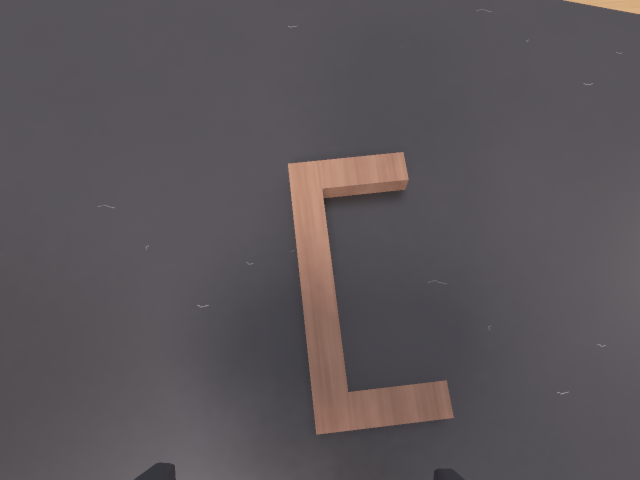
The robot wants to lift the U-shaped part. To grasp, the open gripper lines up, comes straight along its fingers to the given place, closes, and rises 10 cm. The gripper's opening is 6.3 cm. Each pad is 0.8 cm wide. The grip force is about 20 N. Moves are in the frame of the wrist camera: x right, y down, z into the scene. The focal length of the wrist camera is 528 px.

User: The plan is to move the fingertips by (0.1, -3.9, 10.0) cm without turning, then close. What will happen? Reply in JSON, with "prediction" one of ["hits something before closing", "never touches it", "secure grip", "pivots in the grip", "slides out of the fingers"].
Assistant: {"prediction": "secure grip"}

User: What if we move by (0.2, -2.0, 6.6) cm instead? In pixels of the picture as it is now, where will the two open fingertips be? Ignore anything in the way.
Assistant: (229, 340) and (399, 343)

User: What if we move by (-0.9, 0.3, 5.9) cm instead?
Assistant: (194, 409) and (371, 412)

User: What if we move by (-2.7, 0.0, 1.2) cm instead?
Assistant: (87, 455) and (323, 460)

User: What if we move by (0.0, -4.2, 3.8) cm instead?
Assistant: (208, 290) and (407, 293)

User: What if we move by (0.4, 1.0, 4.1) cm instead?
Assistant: (223, 449) and (419, 453)
